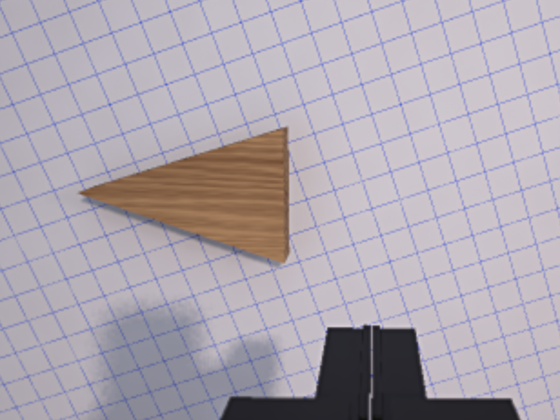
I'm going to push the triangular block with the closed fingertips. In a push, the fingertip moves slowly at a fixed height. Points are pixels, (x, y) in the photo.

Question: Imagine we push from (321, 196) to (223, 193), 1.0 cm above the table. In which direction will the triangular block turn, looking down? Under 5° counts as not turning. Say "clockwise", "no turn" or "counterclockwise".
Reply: no turn
